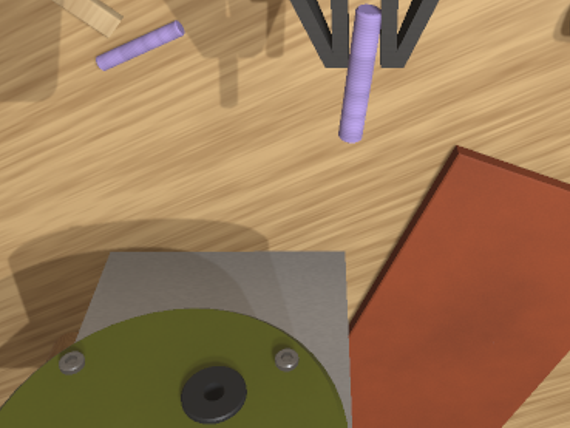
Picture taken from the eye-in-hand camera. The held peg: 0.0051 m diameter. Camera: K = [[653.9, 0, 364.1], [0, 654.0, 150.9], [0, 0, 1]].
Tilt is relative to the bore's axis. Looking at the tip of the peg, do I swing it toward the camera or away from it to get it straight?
Toward

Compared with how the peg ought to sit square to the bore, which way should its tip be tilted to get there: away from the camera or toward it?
Toward it

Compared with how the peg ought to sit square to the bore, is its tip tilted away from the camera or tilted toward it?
Away from the camera

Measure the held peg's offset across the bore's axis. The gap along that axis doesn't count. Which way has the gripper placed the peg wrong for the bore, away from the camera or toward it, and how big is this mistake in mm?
Away from the camera, 10.8 mm.

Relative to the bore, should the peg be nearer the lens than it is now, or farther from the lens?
Nearer

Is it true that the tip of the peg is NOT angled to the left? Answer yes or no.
no

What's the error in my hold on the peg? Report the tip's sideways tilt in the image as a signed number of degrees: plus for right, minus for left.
-4.7°

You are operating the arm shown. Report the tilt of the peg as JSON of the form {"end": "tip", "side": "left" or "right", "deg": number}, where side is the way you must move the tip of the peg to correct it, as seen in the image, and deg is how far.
{"end": "tip", "side": "right", "deg": 4.7}

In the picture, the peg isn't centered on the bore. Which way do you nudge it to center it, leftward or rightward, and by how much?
Leftward, 33.4 mm

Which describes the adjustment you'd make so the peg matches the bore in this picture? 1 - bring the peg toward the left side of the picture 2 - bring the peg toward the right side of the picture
1

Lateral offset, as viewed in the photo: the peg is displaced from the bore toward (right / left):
Right
